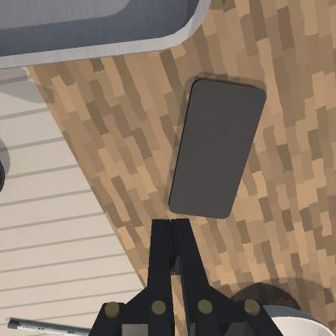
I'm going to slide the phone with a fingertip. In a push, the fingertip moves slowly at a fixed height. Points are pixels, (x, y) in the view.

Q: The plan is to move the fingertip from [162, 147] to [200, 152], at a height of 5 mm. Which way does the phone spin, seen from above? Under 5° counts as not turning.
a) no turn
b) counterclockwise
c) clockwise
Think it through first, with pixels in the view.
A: In the view, it goes mostly right.
The center of mass is at [212, 155].
The push's line passes through the center of mass.
Pushing right, through the center of mass, slides it with almost no turn.
Answer: a
